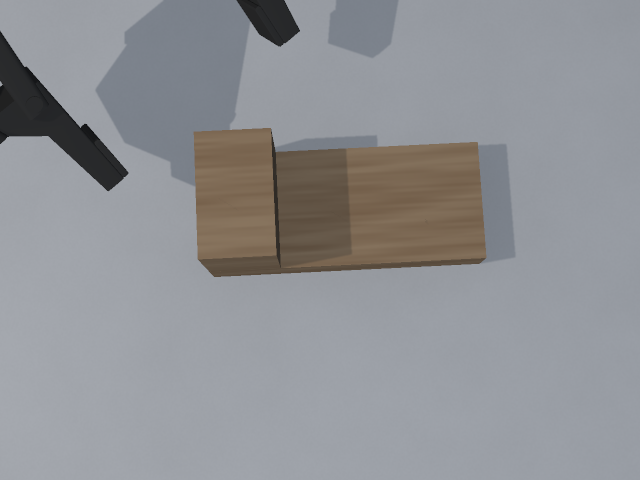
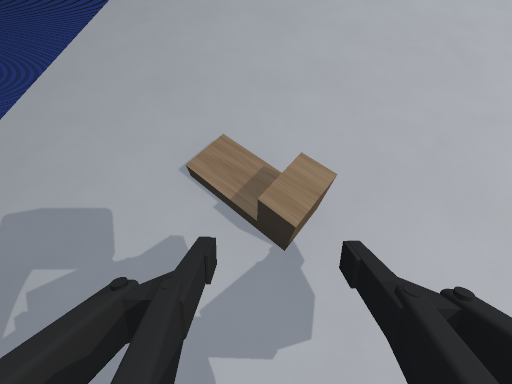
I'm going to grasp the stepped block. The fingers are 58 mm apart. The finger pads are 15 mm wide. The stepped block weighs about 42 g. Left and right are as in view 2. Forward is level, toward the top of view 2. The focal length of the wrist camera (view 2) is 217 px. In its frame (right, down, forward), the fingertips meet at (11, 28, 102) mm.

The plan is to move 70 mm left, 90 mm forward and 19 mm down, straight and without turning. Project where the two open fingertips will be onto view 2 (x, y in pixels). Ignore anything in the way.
(137, 135) and (214, 137)

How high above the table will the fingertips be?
15 mm

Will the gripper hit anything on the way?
Yes.

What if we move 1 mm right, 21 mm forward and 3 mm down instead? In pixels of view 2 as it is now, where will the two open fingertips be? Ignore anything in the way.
(222, 213) and (332, 216)
